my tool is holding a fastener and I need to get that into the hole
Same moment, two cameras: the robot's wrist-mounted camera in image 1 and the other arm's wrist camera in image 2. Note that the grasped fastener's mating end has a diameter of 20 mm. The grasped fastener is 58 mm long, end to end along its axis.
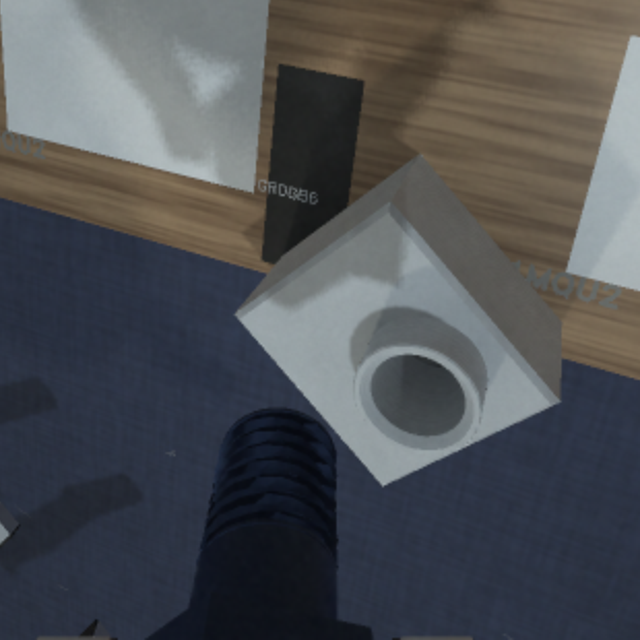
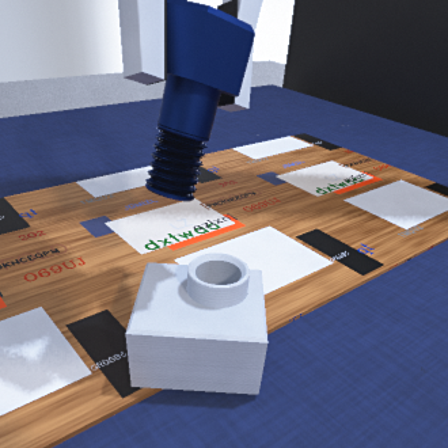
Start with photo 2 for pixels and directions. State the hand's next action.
Tilt the fastener's back end 13.1° left and 13.0° towards the camera, pivoting on its leading end. Shift the fastener 21 mm right and 2 mm away from the camera. Then slide it straight in.
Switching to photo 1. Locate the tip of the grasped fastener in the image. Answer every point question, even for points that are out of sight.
[278, 451]
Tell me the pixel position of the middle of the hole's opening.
[415, 401]
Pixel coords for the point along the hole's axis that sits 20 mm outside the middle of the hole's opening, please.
[393, 471]
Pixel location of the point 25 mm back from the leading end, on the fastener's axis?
[265, 591]
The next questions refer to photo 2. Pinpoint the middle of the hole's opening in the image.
[218, 268]
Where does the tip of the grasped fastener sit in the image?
[169, 193]
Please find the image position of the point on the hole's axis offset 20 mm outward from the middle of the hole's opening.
[221, 228]
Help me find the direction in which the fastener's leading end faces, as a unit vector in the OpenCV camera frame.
[-0.27, 0.86, 0.43]
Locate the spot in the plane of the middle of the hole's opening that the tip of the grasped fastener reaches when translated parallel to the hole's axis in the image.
[170, 270]
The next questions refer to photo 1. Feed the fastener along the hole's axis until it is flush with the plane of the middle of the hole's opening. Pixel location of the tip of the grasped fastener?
[340, 335]
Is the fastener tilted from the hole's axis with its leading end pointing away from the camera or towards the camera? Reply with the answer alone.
away
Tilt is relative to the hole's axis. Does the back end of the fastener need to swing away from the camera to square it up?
Yes
